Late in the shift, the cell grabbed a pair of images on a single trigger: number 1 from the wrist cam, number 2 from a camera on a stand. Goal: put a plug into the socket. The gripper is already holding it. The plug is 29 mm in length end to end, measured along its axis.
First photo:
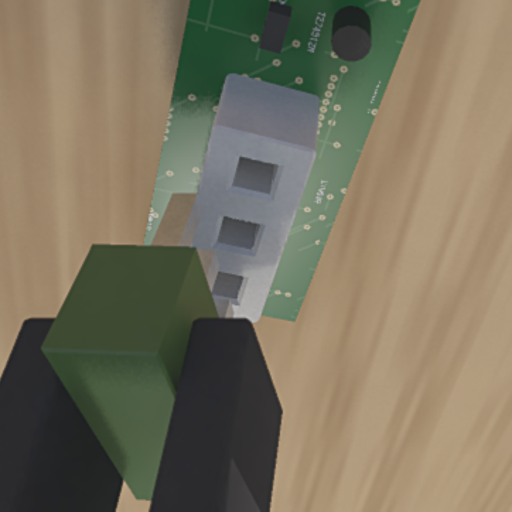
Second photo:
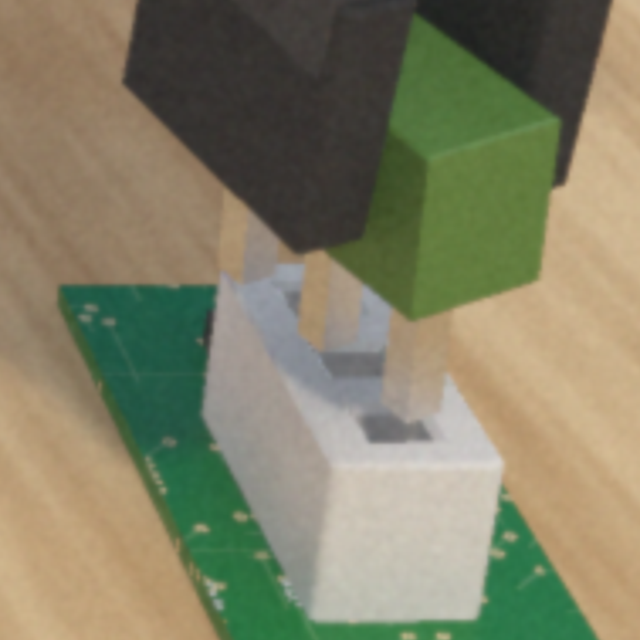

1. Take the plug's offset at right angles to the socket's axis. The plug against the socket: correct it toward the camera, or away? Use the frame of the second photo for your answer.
away

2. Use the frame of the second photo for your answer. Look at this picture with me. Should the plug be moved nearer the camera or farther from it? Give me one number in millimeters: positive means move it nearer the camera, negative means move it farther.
-3.7 mm

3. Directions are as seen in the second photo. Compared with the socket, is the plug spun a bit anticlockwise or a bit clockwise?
anticlockwise

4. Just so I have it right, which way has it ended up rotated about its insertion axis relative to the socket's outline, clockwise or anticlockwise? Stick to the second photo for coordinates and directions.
Anticlockwise

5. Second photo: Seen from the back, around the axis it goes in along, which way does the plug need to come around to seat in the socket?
Clockwise

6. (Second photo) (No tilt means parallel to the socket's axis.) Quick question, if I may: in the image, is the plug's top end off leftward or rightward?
It is off 2° leftward.

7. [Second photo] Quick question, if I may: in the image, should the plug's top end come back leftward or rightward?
It should come back 2° rightward.

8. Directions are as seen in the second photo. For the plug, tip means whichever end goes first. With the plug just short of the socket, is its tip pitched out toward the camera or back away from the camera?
Back away from the camera

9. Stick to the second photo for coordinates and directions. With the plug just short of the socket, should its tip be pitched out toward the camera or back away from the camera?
Out toward the camera

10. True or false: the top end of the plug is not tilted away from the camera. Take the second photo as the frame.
True

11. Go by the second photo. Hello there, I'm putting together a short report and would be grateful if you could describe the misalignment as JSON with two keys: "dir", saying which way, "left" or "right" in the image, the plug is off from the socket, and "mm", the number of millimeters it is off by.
{"dir": "left", "mm": 2.9}

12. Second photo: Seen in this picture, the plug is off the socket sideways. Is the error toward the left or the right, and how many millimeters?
Toward the left, 2.9 mm

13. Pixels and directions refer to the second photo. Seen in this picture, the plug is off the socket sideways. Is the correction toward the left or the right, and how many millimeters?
Toward the right, 2.9 mm
